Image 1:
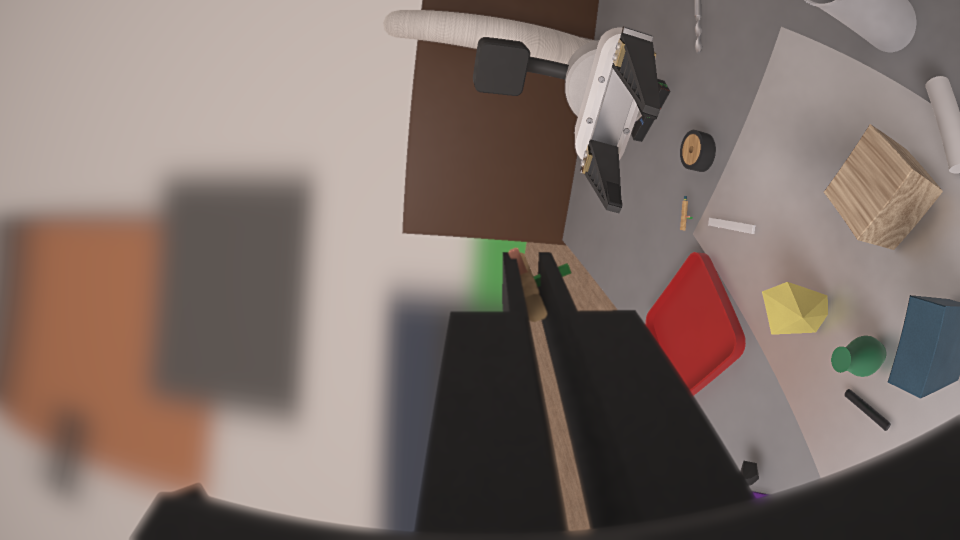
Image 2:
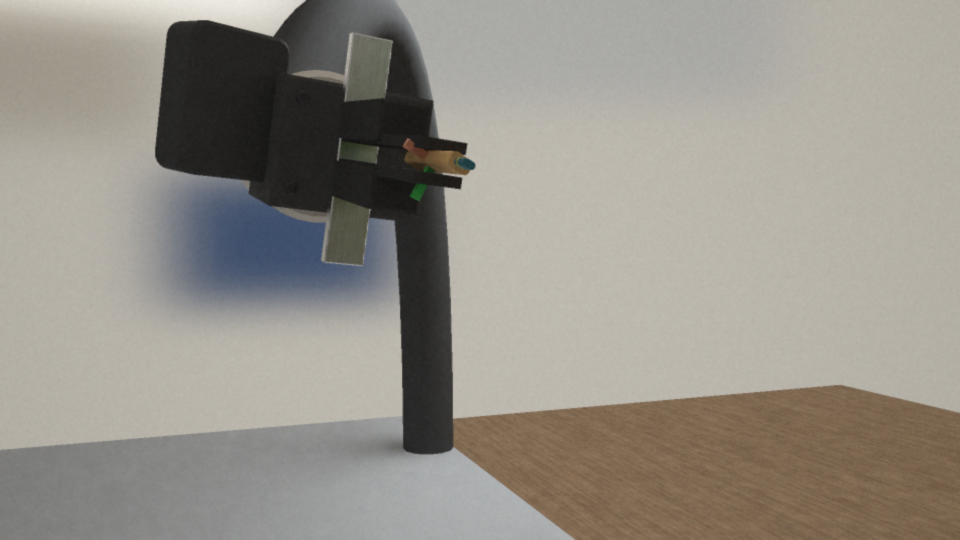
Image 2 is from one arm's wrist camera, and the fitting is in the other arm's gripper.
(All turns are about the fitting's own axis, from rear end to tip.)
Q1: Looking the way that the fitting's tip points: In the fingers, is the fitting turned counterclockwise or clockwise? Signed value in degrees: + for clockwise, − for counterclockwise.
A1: -23
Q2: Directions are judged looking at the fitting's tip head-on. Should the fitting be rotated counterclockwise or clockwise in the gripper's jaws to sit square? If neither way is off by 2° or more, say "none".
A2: Counterclockwise
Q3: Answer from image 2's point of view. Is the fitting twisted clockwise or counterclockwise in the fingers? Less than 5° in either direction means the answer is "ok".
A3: Clockwise
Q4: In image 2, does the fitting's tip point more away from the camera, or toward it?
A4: Toward
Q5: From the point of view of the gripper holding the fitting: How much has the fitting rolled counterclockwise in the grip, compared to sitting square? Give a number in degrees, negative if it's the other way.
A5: 23
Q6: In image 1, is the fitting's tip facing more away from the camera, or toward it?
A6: Away
